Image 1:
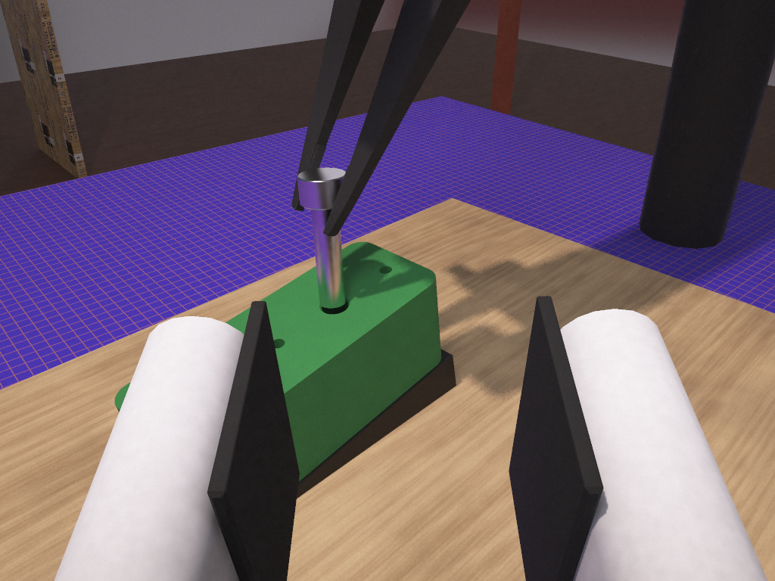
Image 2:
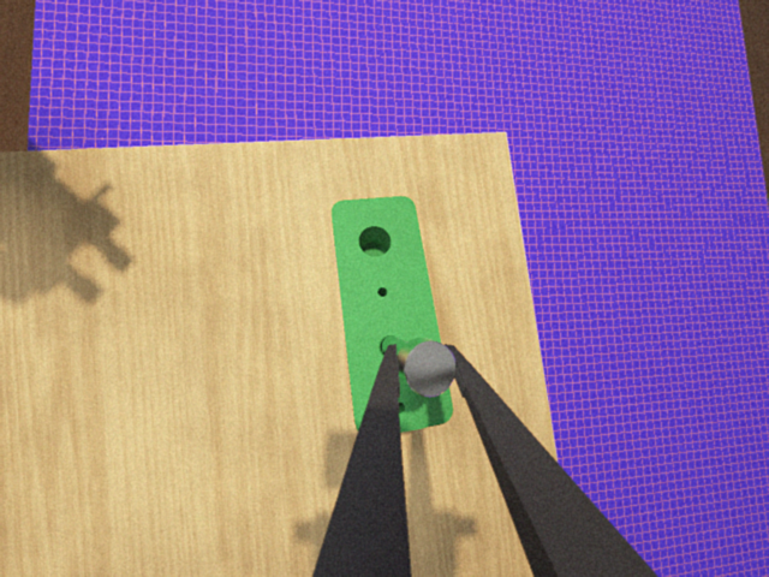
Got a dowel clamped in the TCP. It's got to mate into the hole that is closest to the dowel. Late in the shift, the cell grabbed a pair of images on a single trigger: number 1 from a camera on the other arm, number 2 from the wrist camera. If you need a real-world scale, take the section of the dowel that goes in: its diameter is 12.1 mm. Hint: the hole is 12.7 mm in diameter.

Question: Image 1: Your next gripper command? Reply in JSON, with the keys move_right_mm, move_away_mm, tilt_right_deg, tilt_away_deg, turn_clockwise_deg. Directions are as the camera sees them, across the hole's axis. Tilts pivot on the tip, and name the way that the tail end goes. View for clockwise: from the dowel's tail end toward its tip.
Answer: {"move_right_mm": 0.8, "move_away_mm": -0.2, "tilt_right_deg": -5, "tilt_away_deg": -11, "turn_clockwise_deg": 0}
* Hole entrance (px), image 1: [334, 304]
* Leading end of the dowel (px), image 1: [332, 302]
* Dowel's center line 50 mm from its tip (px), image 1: [324, 198]
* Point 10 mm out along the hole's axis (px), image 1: [331, 287]
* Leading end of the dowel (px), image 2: [391, 346]
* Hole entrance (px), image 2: [390, 347]
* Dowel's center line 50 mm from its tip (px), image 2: [421, 363]
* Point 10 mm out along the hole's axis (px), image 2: [392, 346]
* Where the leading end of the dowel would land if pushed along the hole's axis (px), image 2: [391, 346]
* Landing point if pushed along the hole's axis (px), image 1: [333, 304]
